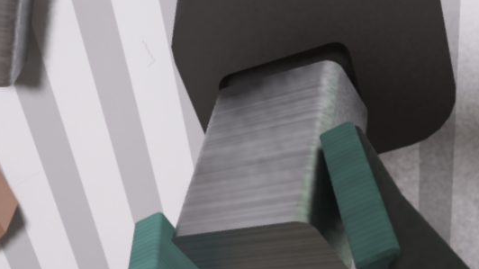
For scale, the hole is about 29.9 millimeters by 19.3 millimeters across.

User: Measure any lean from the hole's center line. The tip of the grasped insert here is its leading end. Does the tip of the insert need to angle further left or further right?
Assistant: Further left
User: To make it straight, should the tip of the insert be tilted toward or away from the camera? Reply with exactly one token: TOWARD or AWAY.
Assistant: AWAY
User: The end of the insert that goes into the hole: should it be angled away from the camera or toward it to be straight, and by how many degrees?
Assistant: Away from the camera, 15°
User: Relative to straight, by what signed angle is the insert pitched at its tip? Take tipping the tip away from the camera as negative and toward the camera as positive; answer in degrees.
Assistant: +15°
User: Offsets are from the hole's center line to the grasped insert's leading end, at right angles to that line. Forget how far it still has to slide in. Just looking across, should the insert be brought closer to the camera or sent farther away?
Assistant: farther away
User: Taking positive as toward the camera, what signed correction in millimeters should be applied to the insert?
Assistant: -2.5 mm
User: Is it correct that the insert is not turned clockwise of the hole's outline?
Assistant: Yes
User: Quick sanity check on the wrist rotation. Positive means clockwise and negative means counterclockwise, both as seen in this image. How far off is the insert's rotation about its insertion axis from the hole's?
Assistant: -12°
